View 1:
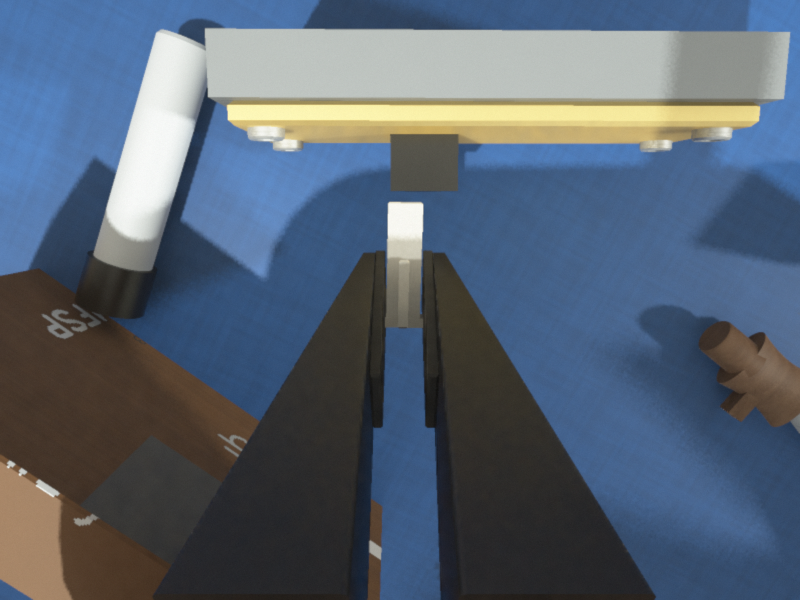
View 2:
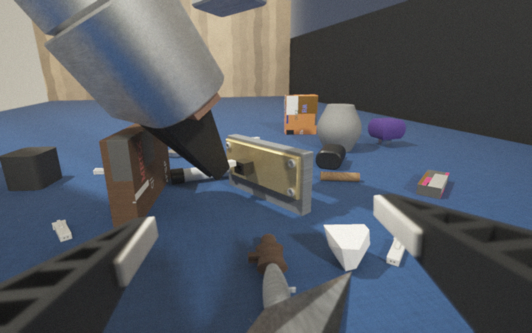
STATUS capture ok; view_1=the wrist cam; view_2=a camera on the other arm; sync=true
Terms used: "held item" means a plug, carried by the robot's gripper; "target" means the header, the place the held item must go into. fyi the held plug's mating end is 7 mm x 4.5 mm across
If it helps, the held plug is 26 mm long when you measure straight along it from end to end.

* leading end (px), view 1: (405, 202)
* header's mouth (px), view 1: (422, 191)
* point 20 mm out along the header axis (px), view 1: (422, 283)
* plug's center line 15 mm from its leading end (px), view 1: (403, 274)
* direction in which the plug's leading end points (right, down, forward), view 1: [0.02, -0.99, -0.15]
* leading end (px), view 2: (234, 162)
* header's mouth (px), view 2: (238, 168)
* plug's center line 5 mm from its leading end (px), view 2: (229, 163)
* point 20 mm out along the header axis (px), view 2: (220, 172)
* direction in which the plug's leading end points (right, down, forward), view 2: [0.75, -0.19, 0.63]
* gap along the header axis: 2.3 mm
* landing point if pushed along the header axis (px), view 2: (236, 162)
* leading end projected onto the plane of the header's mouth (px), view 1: (405, 191)

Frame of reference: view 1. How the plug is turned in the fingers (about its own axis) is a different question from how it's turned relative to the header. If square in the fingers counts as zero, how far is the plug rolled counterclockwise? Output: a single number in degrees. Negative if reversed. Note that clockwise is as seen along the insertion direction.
0

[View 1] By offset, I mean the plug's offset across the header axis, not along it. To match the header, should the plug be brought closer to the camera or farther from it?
Farther

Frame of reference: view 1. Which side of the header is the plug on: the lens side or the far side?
the lens side

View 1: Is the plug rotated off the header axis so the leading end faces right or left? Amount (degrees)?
right, 1 deg
